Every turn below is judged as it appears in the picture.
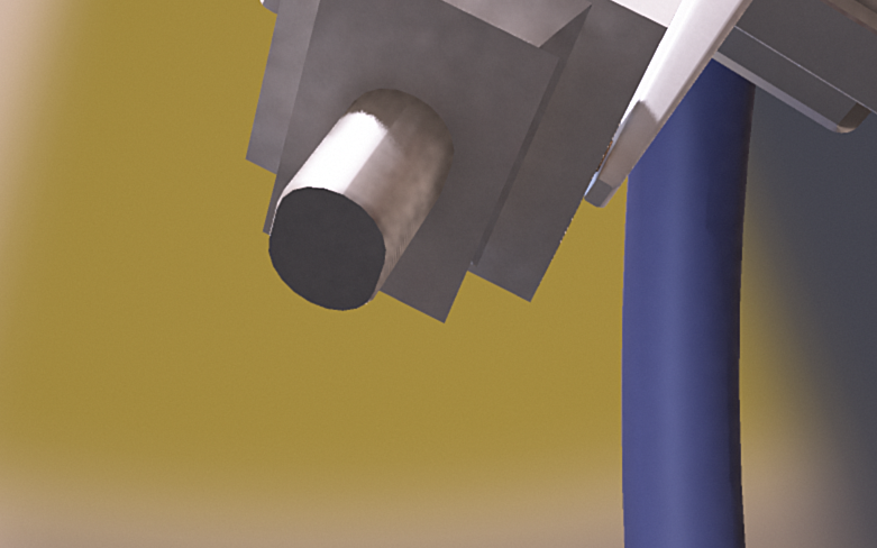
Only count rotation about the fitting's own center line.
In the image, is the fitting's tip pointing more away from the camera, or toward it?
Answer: toward
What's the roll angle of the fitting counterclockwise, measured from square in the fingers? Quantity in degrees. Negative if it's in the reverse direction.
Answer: 7
